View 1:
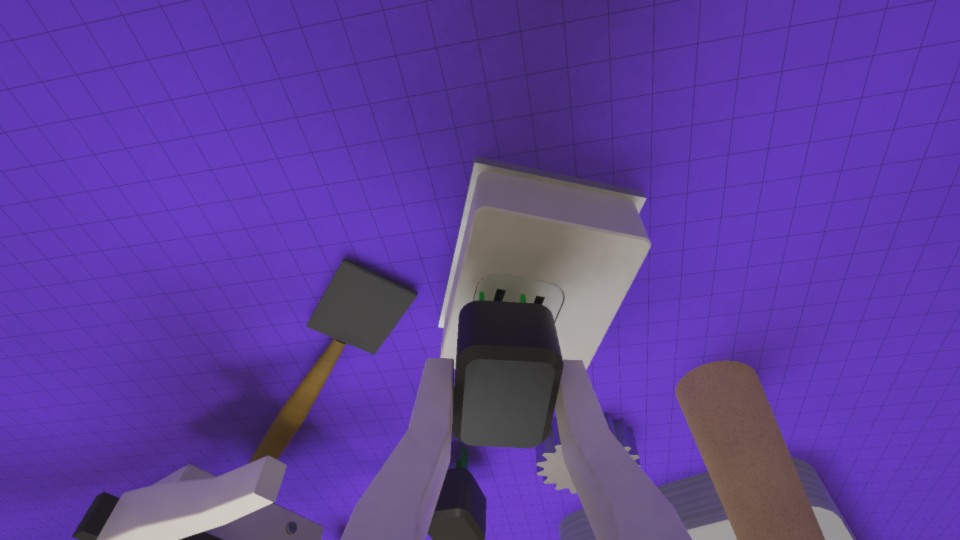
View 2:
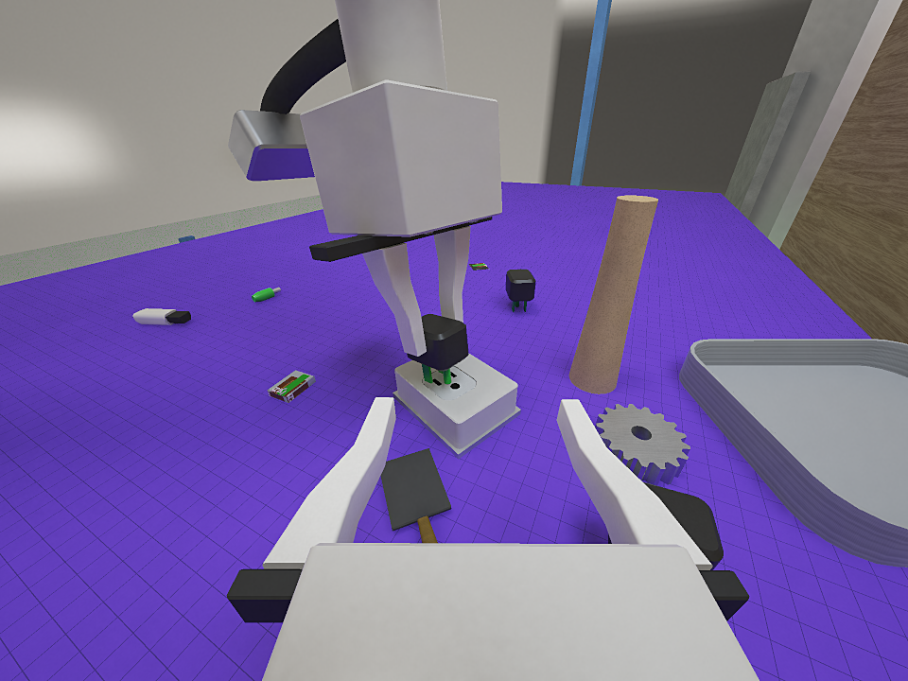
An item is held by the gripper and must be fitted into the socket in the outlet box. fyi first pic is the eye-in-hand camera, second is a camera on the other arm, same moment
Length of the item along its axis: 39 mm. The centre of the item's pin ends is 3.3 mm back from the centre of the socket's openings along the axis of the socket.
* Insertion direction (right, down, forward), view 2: [0.01, 0.85, 0.53]
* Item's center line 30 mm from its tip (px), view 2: [435, 337]
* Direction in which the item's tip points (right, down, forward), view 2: [0.09, 0.90, 0.43]
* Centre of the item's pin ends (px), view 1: [499, 313]
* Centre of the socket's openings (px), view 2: [449, 381]
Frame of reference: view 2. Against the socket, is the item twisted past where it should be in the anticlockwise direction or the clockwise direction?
anticlockwise
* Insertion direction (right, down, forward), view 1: [0.03, -0.62, 0.78]
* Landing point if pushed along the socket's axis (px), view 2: [441, 384]
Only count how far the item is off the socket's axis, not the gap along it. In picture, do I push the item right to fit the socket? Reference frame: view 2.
Yes
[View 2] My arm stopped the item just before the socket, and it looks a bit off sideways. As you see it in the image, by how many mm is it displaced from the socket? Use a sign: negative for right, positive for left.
+5 mm
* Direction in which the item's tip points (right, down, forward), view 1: [-0.01, -0.51, 0.86]
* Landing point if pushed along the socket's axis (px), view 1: [499, 306]
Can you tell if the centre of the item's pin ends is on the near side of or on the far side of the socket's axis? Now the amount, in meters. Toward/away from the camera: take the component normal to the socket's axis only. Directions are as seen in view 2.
Near side, 0.002 m
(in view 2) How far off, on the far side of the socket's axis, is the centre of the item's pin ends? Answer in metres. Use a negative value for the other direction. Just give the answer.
-0.002
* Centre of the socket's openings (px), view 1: [514, 313]
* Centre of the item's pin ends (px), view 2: [441, 380]
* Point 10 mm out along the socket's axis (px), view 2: [448, 369]
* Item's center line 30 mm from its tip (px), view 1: [503, 380]
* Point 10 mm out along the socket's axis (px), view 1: [514, 335]
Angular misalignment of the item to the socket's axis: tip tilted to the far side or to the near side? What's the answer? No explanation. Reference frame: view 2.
Near side
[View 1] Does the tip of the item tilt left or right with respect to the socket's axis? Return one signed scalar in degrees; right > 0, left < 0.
-2
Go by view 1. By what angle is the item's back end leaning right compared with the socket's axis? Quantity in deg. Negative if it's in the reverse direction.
2
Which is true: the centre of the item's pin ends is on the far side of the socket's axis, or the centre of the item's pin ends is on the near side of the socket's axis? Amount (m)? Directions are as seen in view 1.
Near side, 0.003 m
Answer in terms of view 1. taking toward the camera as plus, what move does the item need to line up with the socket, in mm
-3 mm
